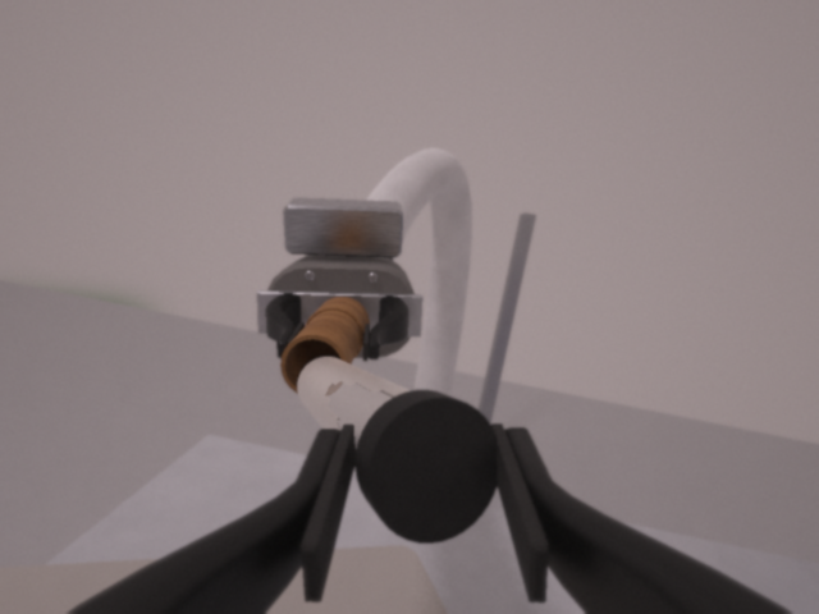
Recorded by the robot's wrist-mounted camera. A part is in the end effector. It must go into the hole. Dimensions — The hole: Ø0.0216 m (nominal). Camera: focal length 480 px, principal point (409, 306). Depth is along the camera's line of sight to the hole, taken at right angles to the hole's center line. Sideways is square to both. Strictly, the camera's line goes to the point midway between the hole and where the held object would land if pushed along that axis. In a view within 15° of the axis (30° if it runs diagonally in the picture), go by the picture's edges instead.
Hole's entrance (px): (313, 367)
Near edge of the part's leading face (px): (337, 361)
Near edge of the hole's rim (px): (327, 343)
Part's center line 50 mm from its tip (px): (366, 415)
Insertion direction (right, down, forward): [0.02, -0.21, 0.98]
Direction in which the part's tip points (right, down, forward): [-0.36, 0.00, 0.93]
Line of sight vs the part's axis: 14.1°
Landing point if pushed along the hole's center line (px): (334, 368)
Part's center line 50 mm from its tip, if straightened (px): (285, 462)
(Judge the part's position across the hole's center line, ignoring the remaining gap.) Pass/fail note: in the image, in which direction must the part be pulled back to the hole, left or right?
Left
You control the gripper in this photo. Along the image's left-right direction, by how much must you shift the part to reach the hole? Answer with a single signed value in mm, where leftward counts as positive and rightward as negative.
+6.9 mm
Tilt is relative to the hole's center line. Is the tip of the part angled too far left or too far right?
Too far left
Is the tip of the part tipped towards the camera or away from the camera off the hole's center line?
Away
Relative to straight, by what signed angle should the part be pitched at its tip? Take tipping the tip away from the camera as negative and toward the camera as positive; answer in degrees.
+21.8°
